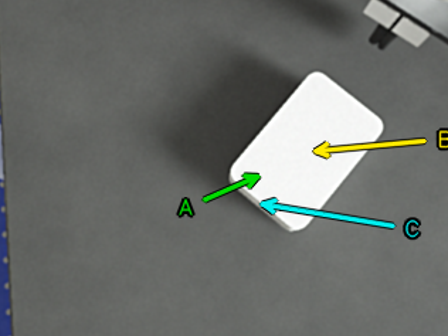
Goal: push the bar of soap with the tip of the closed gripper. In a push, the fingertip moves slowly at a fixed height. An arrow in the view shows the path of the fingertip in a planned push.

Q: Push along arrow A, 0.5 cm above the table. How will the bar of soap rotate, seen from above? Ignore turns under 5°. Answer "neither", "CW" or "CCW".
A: neither
